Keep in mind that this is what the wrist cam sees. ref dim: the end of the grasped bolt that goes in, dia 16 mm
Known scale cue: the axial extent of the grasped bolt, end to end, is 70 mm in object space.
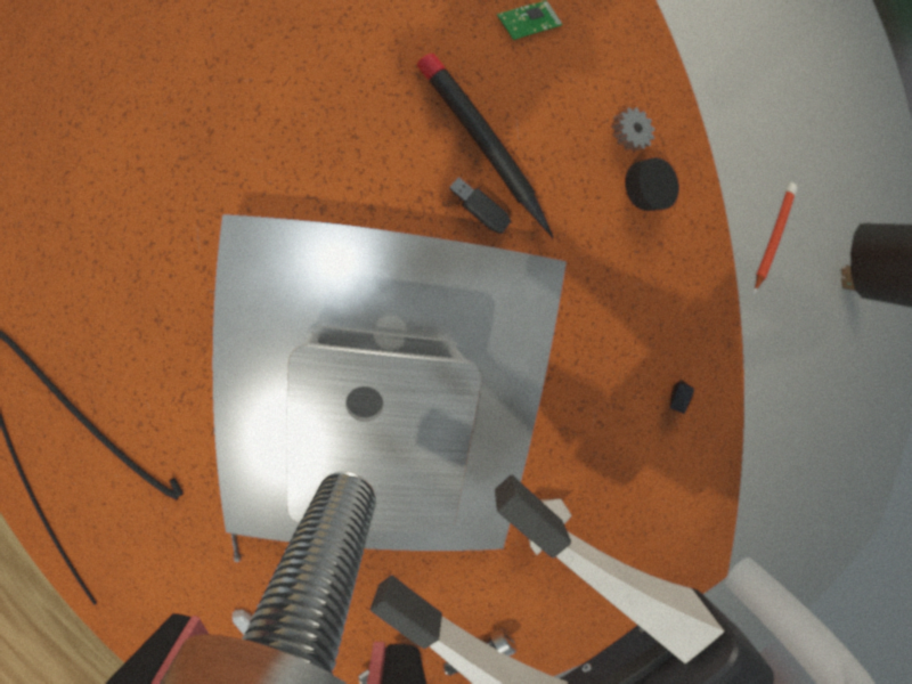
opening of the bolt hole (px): [364, 404]
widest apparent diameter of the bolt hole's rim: 38 px
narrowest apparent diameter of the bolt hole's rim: 35 px
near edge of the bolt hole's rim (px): [365, 386]
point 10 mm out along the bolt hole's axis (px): [364, 413]
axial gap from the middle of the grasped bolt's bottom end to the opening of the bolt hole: 79.5 mm
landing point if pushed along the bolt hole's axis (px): [356, 392]
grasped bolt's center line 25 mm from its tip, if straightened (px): [343, 560]
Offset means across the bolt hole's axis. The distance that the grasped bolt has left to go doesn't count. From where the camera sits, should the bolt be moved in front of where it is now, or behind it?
behind
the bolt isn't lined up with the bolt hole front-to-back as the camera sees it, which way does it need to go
back, away from the camera
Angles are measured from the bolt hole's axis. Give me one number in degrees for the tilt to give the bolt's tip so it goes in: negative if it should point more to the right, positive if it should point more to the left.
+10°
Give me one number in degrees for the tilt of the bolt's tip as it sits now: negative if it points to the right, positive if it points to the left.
-10°
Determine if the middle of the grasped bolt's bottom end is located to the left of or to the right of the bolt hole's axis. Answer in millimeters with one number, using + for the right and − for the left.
-4.0
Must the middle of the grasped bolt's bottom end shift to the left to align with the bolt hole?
no
